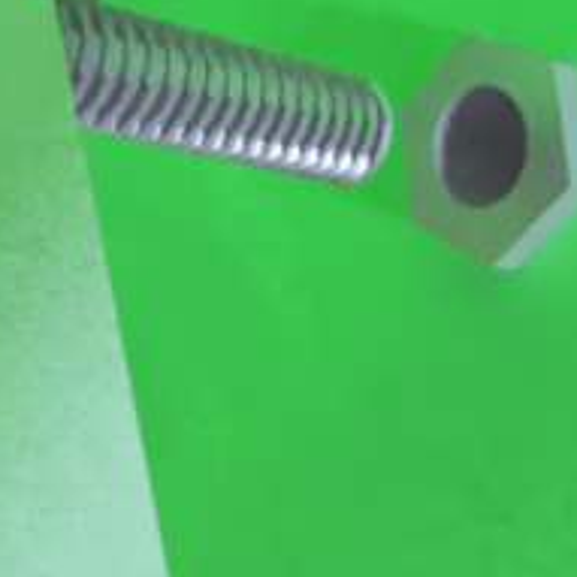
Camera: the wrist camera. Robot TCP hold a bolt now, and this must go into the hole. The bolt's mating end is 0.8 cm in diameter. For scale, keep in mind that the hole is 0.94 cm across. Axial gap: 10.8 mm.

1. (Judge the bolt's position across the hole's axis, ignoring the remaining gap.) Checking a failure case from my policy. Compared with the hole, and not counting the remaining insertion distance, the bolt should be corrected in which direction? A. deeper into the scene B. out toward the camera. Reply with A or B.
B
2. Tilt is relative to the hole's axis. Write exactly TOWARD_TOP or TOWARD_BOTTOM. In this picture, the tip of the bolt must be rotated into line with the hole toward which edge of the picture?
TOWARD_TOP
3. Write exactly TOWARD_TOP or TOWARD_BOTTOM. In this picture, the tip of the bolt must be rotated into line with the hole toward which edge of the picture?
TOWARD_TOP
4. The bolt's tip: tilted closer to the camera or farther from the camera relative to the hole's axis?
farther
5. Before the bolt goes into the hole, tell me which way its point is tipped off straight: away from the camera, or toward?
Away
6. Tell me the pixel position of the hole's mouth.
(478, 145)
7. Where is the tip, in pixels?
(354, 131)
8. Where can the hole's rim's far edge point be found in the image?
(433, 138)
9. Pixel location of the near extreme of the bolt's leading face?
(393, 138)
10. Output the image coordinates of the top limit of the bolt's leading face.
(364, 79)
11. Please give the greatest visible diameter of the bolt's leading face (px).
107 px
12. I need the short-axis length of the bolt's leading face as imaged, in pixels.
76 px
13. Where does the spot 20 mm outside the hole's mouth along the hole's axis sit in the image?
(270, 112)
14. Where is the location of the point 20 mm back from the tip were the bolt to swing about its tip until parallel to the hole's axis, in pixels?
(115, 94)
